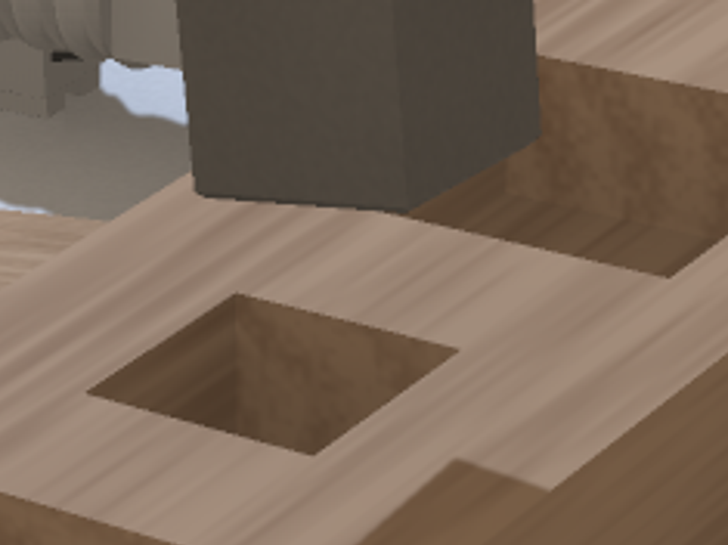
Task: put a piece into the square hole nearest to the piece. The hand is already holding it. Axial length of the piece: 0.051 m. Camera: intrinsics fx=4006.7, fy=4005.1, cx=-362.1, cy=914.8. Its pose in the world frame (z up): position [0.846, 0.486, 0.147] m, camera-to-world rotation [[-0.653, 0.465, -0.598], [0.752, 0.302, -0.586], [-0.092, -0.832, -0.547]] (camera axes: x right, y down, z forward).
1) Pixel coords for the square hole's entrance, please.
(272, 371)
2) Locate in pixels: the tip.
(368, 171)
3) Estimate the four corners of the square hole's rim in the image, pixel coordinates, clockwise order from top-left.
(83, 393), (235, 292), (462, 349), (313, 456)
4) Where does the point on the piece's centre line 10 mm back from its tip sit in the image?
(356, 21)
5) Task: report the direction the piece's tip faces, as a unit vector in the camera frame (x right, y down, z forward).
[0.15, 0.89, 0.42]
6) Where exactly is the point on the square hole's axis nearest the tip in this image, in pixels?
(271, 156)
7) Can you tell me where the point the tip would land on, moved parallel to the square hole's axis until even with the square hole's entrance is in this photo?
(366, 388)
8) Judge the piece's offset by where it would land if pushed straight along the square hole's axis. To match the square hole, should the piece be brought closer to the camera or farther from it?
Farther
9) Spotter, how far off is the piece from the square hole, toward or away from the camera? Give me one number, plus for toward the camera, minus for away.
+3 mm
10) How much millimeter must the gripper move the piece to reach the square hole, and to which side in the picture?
6 mm to the left
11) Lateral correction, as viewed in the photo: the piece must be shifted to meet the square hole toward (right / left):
Left
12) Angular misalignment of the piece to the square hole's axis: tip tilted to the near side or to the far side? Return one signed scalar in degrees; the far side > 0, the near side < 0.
-7
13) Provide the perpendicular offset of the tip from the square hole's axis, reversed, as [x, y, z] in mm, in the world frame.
[0.9, -6.9, 0.0]
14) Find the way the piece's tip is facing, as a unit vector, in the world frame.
[0.06, 0.14, -0.99]
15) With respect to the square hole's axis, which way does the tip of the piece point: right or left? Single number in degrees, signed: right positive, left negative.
5
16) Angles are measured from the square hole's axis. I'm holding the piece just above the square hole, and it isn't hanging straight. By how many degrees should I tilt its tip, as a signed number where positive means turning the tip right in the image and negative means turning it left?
-5°
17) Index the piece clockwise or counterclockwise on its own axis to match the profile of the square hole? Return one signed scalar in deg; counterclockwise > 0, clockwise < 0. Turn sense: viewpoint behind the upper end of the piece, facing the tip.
0
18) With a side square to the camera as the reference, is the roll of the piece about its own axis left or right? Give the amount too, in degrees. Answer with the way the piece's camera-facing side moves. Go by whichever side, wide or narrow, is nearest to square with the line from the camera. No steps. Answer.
left, 34°
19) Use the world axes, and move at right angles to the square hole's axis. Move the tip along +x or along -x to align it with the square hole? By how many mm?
+x, 1 mm
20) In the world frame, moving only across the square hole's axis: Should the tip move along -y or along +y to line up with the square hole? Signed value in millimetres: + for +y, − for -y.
-7
